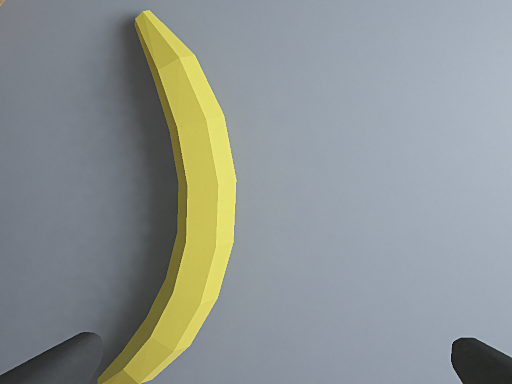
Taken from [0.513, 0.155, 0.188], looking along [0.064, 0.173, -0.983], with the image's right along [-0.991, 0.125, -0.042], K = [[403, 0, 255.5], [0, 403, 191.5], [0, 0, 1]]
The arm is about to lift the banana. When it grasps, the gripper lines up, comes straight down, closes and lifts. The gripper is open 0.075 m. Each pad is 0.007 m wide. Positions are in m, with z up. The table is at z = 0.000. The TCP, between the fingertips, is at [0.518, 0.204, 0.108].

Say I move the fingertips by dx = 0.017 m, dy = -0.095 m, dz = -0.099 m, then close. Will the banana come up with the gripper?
No.

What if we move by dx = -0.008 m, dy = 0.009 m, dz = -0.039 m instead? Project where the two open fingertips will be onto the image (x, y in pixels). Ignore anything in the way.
[181, 301] and [422, 303]

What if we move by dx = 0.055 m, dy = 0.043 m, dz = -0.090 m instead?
[85, 333] and [246, 335]
